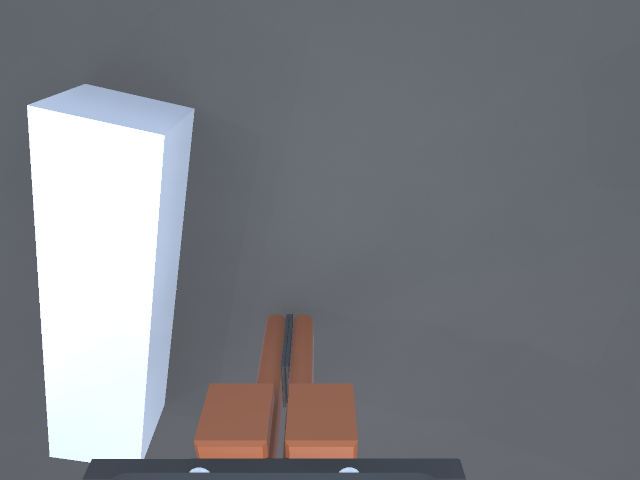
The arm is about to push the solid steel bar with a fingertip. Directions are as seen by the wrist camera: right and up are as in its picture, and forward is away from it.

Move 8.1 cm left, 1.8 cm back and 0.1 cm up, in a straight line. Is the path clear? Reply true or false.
false
